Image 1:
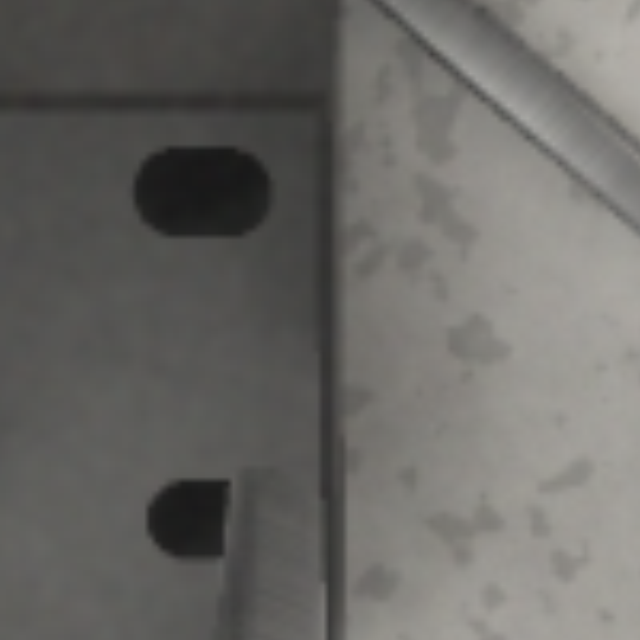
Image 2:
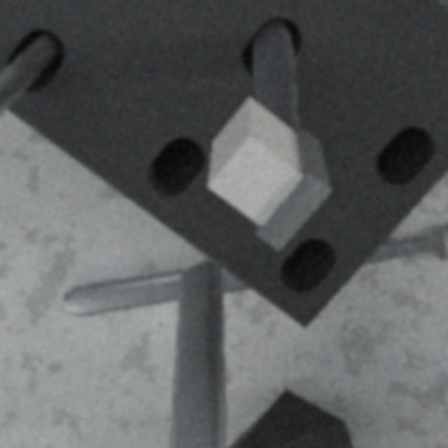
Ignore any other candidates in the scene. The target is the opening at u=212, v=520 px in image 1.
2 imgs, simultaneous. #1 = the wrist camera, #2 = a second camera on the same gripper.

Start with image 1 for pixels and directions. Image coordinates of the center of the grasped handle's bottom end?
(276, 485)
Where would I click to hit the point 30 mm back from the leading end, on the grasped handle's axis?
(272, 602)
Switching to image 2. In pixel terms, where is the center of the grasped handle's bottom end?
(201, 269)
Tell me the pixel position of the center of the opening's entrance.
(176, 166)
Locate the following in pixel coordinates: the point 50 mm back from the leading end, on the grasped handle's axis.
(199, 393)
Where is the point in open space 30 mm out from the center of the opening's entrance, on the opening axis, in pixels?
(167, 207)
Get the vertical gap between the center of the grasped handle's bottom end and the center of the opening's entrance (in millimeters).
23.5 mm
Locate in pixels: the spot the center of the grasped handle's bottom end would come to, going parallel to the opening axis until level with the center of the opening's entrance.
(205, 232)
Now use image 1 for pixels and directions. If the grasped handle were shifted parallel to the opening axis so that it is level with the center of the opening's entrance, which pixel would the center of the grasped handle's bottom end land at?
(285, 399)
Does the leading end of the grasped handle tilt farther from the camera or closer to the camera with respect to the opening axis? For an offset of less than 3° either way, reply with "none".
Farther
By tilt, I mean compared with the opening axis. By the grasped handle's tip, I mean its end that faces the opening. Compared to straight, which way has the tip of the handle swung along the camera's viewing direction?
Away from the camera
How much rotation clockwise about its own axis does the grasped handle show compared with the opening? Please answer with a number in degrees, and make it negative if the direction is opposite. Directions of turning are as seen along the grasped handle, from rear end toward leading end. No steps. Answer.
25.5
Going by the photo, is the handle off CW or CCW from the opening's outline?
It's off 25.5° CW.
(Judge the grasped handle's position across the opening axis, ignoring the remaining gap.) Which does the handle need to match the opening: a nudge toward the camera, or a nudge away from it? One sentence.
It needs a nudge away from the camera.
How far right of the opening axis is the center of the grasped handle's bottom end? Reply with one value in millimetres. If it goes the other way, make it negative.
7.0
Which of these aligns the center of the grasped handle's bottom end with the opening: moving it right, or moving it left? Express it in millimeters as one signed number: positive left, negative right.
7.0
